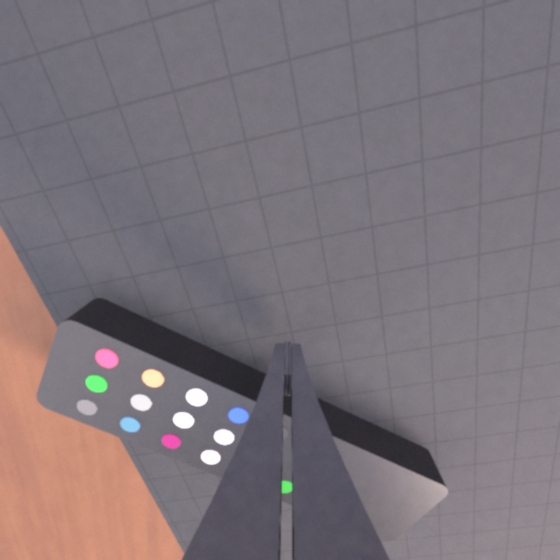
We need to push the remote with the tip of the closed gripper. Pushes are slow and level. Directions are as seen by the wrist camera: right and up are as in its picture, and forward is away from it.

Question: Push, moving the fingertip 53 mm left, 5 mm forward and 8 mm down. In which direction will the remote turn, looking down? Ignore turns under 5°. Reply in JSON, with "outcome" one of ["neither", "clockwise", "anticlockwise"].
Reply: {"outcome": "anticlockwise"}

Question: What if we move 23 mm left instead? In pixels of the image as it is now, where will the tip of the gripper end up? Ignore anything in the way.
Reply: (223, 351)
